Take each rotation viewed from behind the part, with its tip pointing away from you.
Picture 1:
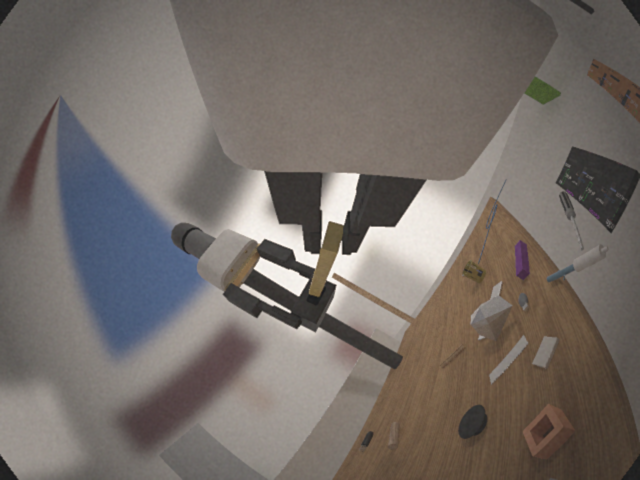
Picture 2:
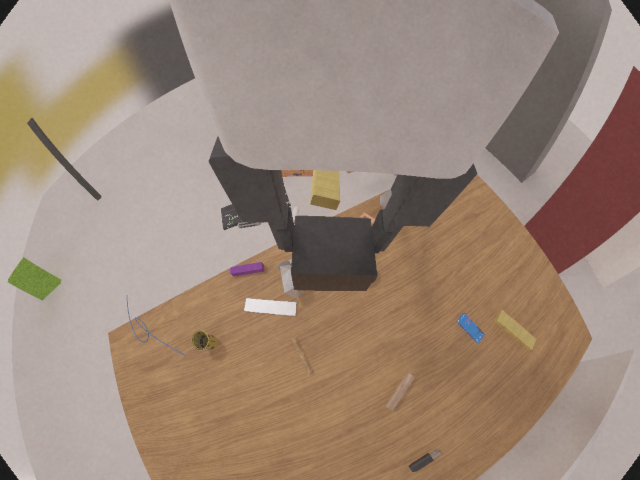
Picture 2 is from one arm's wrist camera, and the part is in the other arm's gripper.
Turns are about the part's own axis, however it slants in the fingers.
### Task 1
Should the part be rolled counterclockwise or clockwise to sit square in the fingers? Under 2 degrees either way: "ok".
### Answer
Counterclockwise
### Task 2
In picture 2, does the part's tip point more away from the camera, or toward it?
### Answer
Toward
